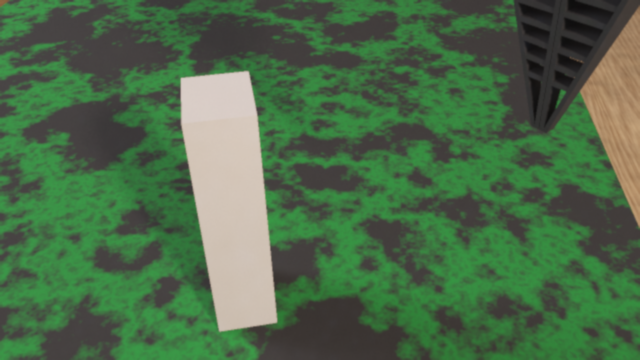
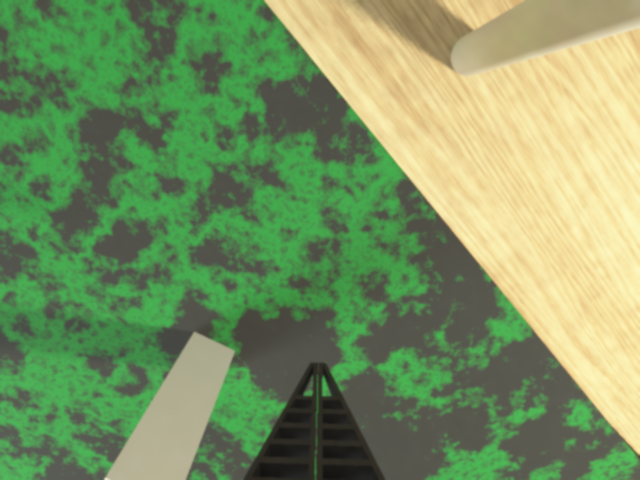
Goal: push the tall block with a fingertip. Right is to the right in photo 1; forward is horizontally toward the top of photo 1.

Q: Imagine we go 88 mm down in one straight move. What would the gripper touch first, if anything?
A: Nothing
